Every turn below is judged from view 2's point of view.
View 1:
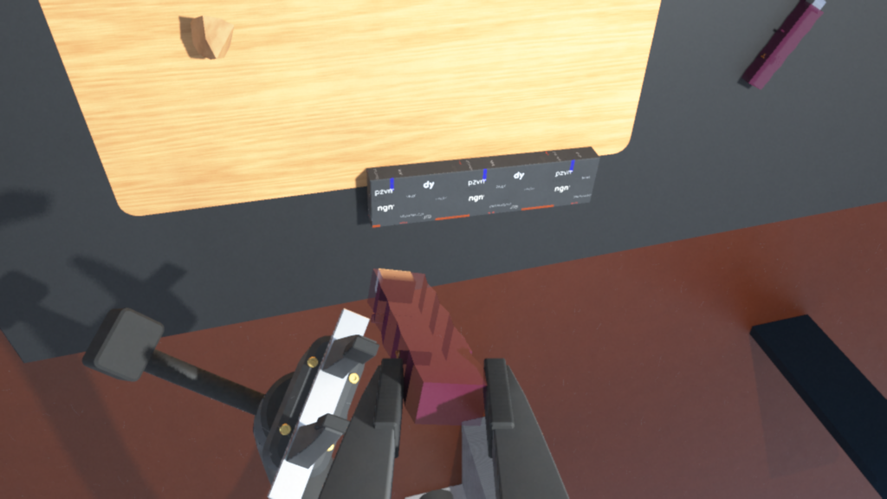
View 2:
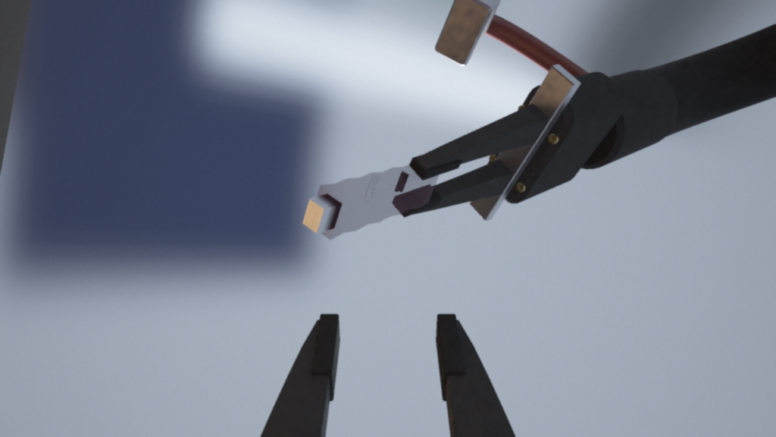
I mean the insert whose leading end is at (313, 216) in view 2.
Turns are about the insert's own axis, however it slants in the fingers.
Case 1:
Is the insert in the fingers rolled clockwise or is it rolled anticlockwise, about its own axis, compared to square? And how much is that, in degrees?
12° anticlockwise
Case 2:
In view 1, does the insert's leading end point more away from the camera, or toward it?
away
